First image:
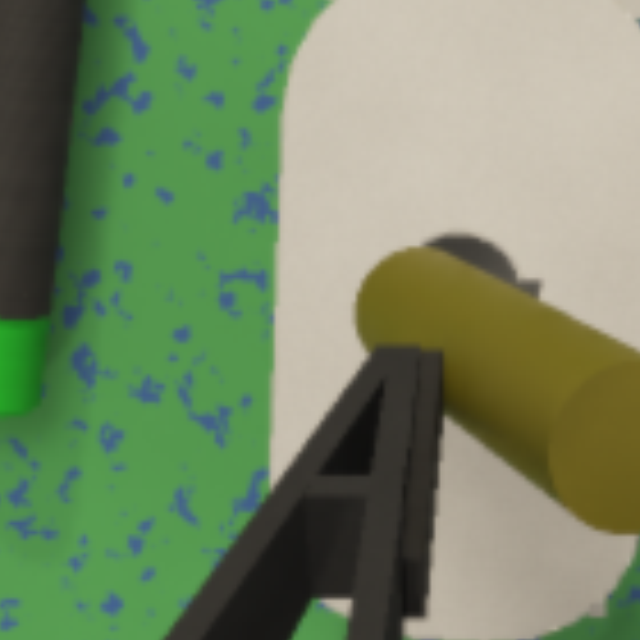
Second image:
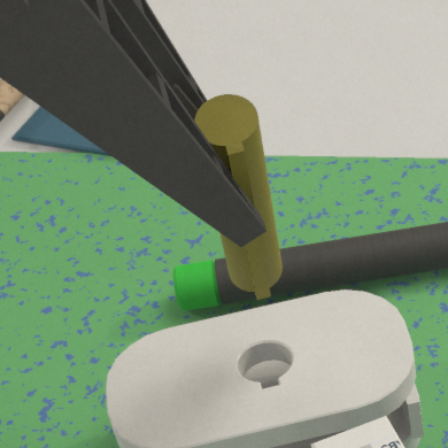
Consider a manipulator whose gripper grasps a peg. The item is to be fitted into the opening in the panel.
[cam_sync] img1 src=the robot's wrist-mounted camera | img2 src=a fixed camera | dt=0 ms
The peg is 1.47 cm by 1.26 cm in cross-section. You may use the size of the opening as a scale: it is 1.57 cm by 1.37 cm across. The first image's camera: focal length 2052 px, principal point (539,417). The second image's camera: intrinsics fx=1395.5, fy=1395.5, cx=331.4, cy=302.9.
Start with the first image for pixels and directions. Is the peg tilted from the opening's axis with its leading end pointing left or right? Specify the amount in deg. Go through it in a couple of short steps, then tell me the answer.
Leading end at (417,311)
50 mm back along its center line: (594,423)
If it were straight, that would be at (373,427)
The difference has a component of 220.1 px right
At about 13.67 px/mm, that's 220.1 / 13.67 = 16.1 mm
Its rear end leans asin(16.1 / 50) = 19° that way, so its leading end points left
Answer: left, 19°
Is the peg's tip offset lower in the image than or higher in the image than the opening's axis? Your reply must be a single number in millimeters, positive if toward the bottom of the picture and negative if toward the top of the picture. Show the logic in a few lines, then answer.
Leading end at (417,311), opening at (459,297)
Gap along the axis ≈ 27.1 mm
Pushed straight in, it lands at (434,270)
Its miss has a component of 27.2 px toward the top of the picture
Scale that way ≈ 9.06 px/mm
Offset = 27.2 / 9.06 = 3.0 mm
Answer: -3.0
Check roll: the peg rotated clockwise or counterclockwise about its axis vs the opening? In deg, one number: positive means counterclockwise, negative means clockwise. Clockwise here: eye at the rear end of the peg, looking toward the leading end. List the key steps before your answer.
Across its leading end, its midline runs from (417,375) to (418,247)
Matched to the opening, that would run from (414,375) to (421,247)
So it's rolled about 3° counterclockwise
Answer: +3
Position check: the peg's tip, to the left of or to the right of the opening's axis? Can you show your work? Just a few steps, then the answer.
Leading end at (417,311), opening at (459,297)
Gap along the axis ≈ 27.1 mm
Pushed straight in, it lands at (434,270)
Its miss has a component of 24.8 px left
Scale that way ≈ 9.14 px/mm
Offset = 24.8 / 9.14 = 2.7 mm
Answer: left
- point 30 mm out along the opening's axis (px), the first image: (444,348)
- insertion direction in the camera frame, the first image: [0.01, -0.22, 0.98]
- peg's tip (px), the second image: (255,268)
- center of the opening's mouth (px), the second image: (264,360)
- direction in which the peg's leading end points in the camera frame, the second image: [0.05, 0.49, 0.87]
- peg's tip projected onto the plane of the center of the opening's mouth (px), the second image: (274,350)
